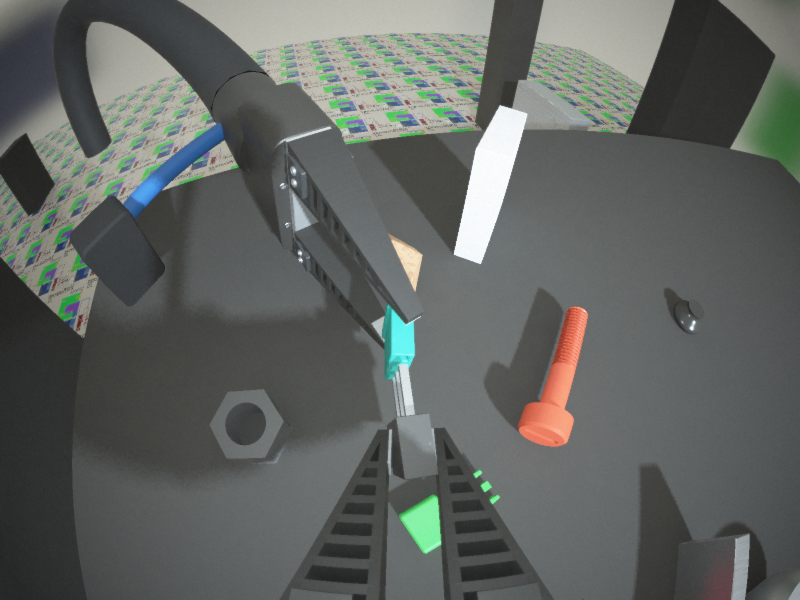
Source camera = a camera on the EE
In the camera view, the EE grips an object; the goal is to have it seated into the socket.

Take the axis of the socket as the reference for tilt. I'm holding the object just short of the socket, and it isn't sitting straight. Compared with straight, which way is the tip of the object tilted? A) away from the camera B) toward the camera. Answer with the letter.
B
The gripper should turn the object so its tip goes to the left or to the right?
So the tip goes to the right.
